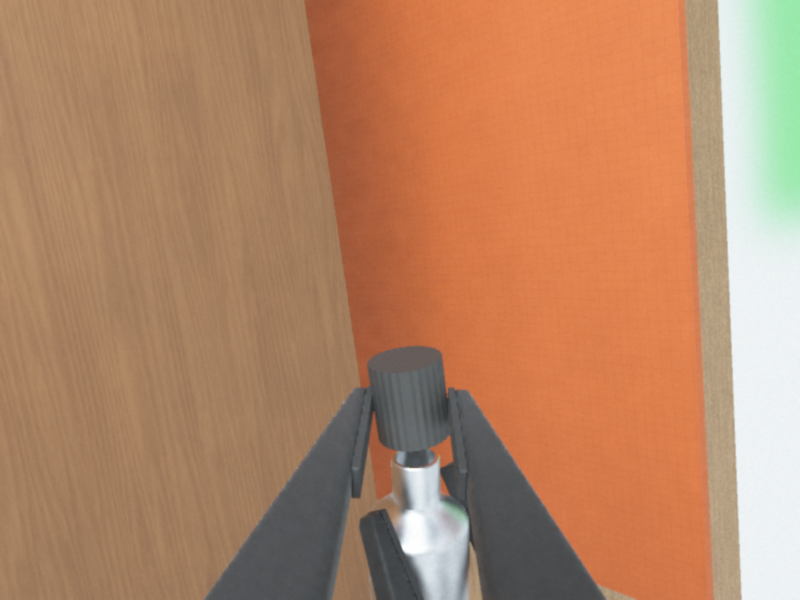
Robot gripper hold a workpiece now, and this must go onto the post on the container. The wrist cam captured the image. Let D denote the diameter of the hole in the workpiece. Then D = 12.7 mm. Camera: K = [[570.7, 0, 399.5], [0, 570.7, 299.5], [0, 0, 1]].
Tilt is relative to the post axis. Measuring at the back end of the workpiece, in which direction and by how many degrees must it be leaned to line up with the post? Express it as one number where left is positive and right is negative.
-5°
